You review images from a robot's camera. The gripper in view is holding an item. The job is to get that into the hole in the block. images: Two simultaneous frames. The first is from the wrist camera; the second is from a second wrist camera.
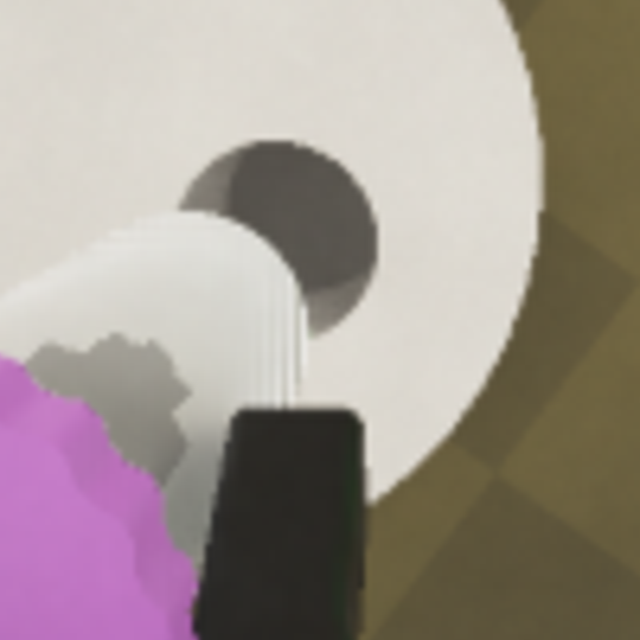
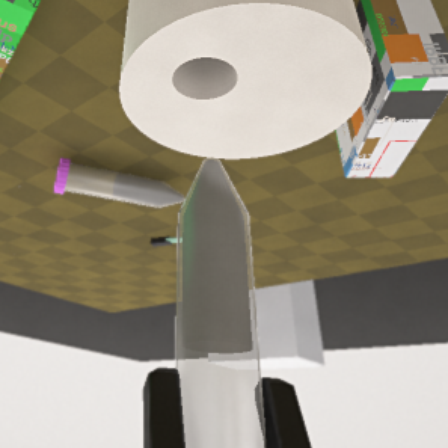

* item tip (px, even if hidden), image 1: (217, 301)
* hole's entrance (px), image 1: (274, 243)
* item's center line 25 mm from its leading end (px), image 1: (171, 348)
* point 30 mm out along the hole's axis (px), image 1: (238, 281)
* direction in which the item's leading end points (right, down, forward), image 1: [0.00, -0.26, 0.97]
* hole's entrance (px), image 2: (204, 79)
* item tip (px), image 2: (211, 161)
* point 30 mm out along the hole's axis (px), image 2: (206, 150)
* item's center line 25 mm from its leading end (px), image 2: (213, 236)
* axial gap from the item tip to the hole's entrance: 34.7 mm
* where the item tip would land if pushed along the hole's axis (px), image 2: (209, 78)
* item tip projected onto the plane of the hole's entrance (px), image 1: (262, 254)

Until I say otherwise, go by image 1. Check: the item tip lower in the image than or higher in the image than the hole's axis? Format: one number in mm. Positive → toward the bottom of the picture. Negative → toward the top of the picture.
1.2

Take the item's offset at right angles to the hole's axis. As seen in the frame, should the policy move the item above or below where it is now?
Above

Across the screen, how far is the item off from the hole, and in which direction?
1.3 mm to the left

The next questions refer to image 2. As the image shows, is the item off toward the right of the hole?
Yes

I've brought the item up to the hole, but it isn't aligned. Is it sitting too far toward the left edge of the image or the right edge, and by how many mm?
The right edge, 1.6 mm
